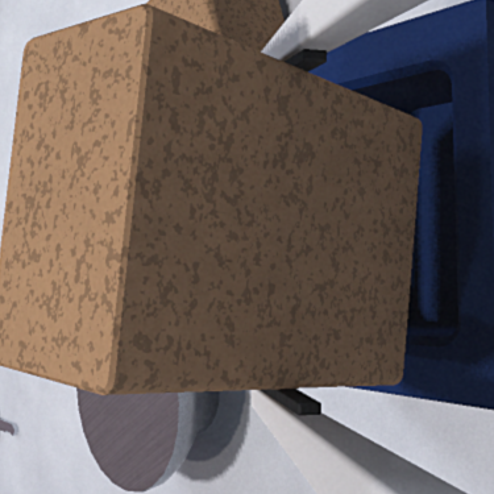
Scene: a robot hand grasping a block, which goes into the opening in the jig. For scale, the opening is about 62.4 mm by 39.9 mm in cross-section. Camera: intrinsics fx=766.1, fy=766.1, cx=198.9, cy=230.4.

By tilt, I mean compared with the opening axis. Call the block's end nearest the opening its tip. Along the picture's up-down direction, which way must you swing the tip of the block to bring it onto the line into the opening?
Upward

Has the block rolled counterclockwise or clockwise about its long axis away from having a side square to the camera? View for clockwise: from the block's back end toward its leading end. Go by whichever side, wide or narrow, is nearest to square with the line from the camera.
Counterclockwise

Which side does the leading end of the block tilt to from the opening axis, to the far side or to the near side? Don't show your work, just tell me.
Far side

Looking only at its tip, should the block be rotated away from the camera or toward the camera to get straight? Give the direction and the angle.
Toward the camera, 6°

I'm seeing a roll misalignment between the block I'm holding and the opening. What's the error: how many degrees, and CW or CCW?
3° CW

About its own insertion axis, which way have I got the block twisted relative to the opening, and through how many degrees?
Clockwise, through 3 degrees.

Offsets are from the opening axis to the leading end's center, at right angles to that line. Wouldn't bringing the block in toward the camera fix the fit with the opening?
No

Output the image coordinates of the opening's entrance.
[379, 206]

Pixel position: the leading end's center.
[344, 247]

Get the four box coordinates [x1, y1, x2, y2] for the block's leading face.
[276, 120, 421, 383]

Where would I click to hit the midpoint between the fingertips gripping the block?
[262, 231]

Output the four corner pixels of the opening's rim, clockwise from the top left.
[317, 96], [446, 64], [453, 339], [322, 328]

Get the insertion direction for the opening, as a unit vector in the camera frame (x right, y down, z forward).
[0.79, 0.01, 0.61]

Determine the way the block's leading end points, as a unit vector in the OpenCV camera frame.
[0.72, 0.12, 0.69]

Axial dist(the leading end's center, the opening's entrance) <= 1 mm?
No

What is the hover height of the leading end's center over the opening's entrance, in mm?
14

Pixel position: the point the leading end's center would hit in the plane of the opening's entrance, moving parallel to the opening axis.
[383, 247]
